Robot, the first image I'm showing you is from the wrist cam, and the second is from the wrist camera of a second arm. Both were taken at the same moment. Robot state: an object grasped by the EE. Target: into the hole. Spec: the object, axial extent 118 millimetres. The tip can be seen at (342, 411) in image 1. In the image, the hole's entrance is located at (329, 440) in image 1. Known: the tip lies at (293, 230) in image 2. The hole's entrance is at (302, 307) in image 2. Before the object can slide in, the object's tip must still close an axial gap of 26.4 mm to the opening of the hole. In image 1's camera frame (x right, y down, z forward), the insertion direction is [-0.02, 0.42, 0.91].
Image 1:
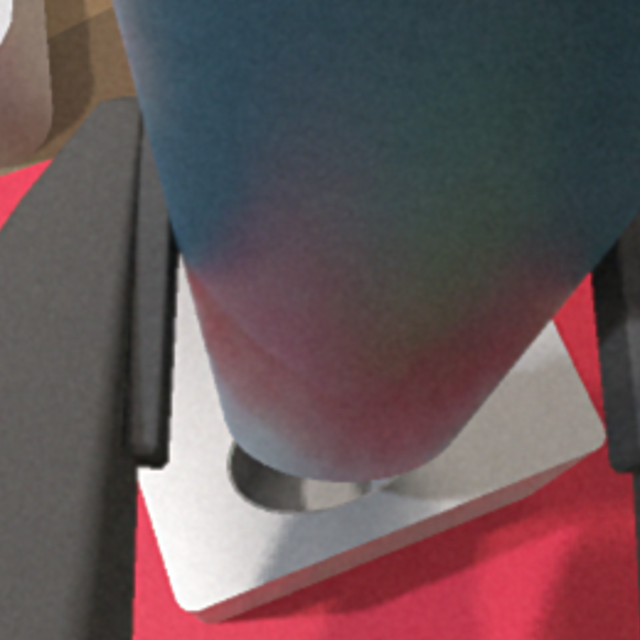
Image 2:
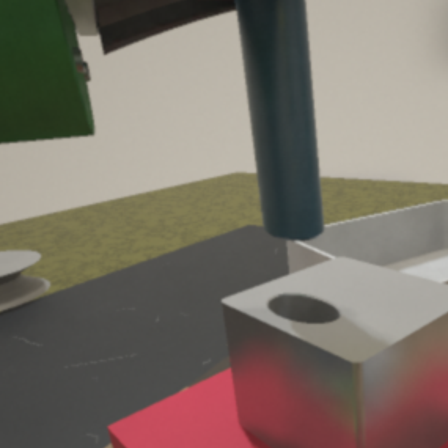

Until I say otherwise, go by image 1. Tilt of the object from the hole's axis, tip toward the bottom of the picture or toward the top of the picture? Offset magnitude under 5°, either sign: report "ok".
ok
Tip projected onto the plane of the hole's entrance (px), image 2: (299, 308)
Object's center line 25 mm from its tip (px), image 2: (284, 146)
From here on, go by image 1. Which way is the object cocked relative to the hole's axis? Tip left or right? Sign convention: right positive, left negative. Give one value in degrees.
1
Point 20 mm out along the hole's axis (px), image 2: (297, 249)
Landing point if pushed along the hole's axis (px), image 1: (332, 448)
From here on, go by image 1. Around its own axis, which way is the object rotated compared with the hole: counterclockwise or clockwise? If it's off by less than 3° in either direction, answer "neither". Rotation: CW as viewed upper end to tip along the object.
Clockwise
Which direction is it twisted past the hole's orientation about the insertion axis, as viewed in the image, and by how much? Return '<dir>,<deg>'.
clockwise,21
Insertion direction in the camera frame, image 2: [0.05, 0.94, 0.34]
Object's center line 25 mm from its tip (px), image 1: (353, 367)
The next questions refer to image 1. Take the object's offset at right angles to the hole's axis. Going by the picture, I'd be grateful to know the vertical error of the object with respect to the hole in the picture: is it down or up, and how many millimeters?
Down, 1.1 mm
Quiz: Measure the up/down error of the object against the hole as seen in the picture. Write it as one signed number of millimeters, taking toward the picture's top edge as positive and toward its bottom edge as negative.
-1.1 mm
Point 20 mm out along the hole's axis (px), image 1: (336, 413)
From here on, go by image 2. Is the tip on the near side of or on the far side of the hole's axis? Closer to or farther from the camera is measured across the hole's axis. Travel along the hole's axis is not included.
Near side
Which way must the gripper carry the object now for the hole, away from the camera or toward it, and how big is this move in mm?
Away from the camera, 0.8 mm.
